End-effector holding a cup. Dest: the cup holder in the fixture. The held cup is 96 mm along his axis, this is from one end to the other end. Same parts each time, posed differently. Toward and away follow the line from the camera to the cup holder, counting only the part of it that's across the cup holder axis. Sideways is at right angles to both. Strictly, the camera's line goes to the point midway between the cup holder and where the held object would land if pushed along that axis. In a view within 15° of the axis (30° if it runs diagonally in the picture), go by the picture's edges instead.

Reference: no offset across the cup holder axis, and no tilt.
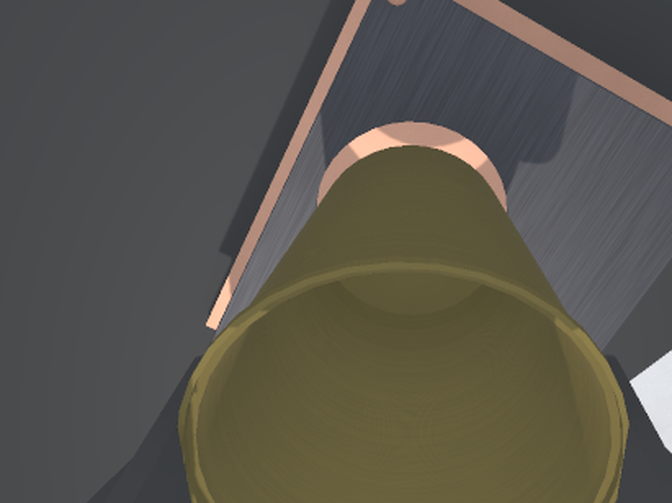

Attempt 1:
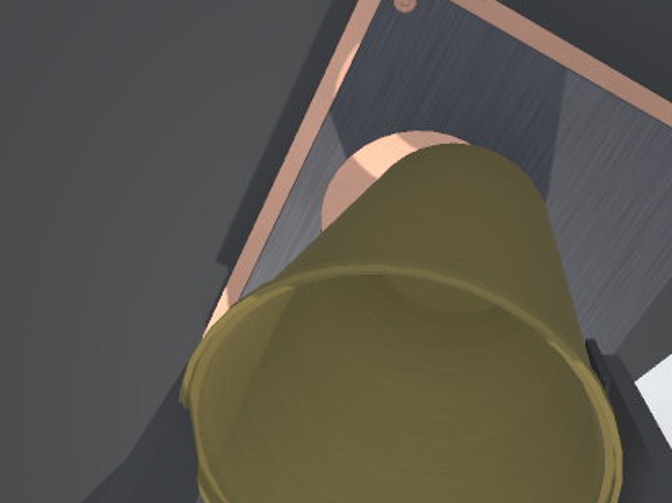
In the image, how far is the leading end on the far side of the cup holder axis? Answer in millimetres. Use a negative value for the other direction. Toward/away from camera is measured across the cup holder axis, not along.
-1
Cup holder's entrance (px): [419, 226]

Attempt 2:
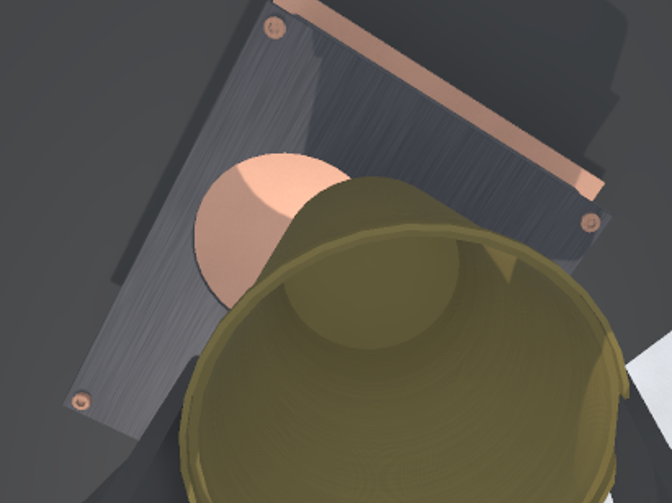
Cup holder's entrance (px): [289, 248]

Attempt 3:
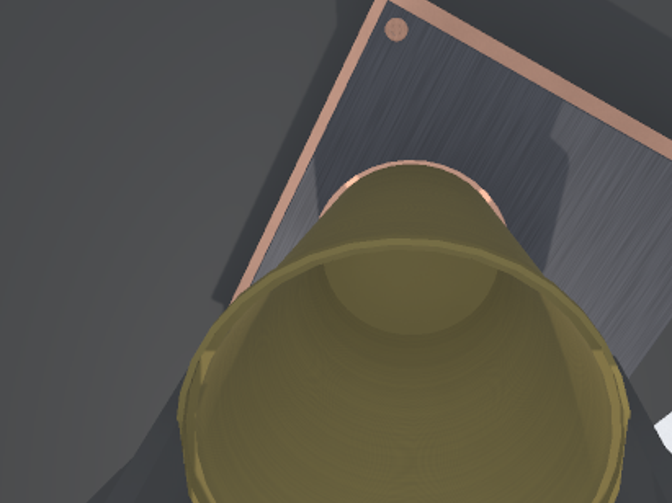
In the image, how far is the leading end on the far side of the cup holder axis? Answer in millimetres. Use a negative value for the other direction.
-2
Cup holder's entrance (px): [411, 258]

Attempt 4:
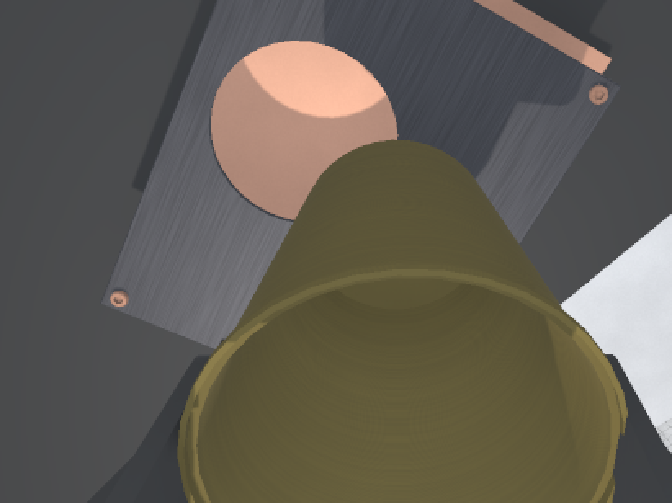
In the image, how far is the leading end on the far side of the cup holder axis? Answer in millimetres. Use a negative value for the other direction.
+10
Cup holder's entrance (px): [304, 137]

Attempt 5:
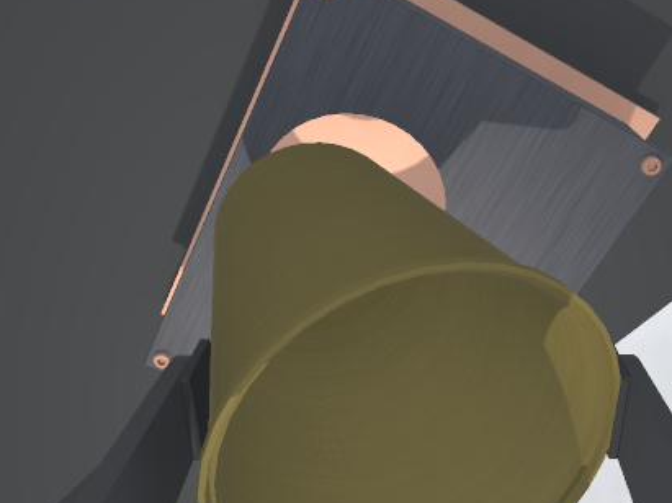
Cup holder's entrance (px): [351, 206]

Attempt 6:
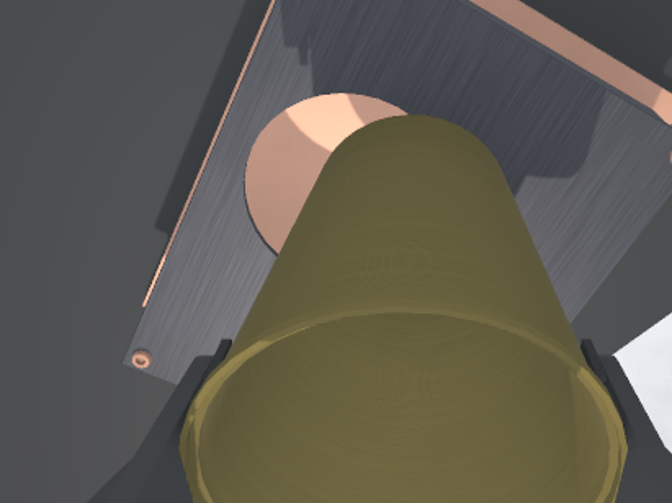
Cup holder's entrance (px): [348, 196]

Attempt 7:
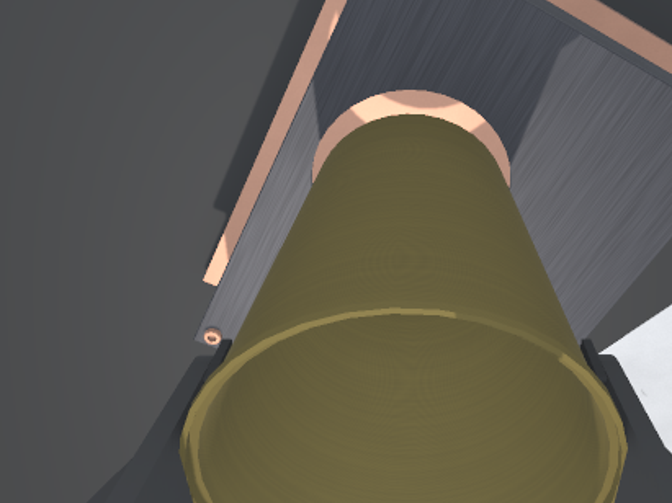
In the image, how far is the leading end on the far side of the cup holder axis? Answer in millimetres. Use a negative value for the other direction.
-1
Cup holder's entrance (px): [411, 186]
